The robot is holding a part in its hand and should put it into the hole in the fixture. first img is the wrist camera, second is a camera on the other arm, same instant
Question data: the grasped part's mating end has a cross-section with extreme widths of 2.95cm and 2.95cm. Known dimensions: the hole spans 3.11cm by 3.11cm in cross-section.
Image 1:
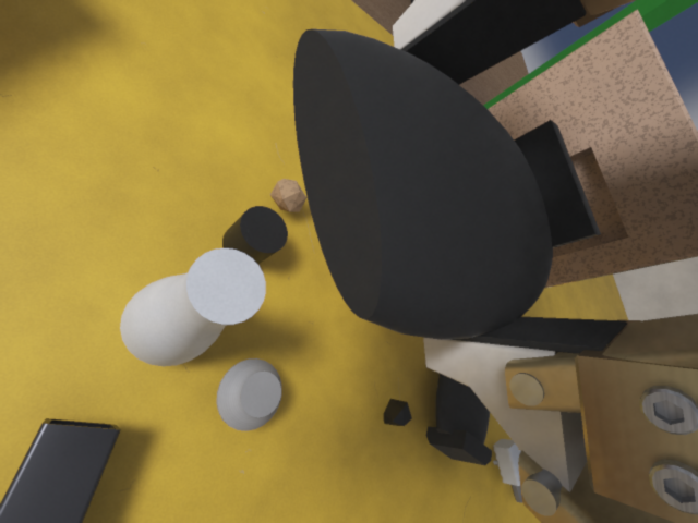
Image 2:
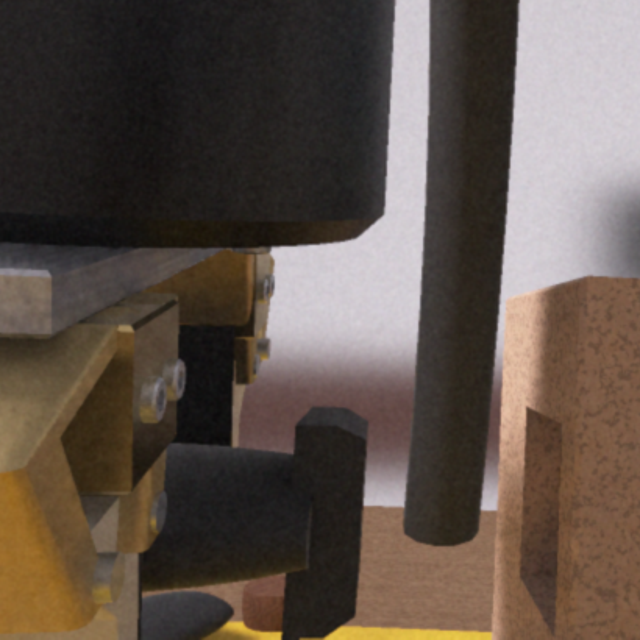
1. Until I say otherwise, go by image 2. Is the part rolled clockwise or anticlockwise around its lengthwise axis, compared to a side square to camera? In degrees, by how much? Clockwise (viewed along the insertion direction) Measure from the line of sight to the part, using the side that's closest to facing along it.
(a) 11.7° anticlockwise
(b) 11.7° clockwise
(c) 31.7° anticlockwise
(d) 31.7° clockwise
b
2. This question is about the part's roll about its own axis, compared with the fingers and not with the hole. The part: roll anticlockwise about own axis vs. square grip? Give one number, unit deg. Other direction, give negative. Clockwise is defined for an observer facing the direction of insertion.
11.5
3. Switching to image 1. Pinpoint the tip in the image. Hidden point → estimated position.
(523, 203)
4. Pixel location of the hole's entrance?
(555, 210)
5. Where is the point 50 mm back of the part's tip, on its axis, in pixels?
(419, 181)
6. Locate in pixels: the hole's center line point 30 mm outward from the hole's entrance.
(522, 203)
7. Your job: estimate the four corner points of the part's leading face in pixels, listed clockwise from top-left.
(471, 183), (556, 140), (591, 229), (495, 258)
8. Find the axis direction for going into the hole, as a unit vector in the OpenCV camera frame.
[0.74, -0.03, 0.67]
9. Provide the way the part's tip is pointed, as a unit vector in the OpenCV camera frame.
[0.74, -0.03, 0.68]
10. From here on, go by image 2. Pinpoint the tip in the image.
(362, 509)
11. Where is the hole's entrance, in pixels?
(538, 508)
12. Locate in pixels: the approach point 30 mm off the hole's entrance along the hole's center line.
(355, 509)
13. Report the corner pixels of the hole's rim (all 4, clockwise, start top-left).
(526, 406), (562, 424), (554, 638), (519, 576)
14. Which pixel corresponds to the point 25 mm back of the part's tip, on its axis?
(197, 509)
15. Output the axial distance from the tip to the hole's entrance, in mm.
28.8 mm
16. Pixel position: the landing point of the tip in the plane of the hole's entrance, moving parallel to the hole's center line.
(538, 508)
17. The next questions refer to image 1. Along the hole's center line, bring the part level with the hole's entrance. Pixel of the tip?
(555, 210)
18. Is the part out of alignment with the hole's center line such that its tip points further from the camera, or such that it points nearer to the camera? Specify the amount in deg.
further, 0.2°
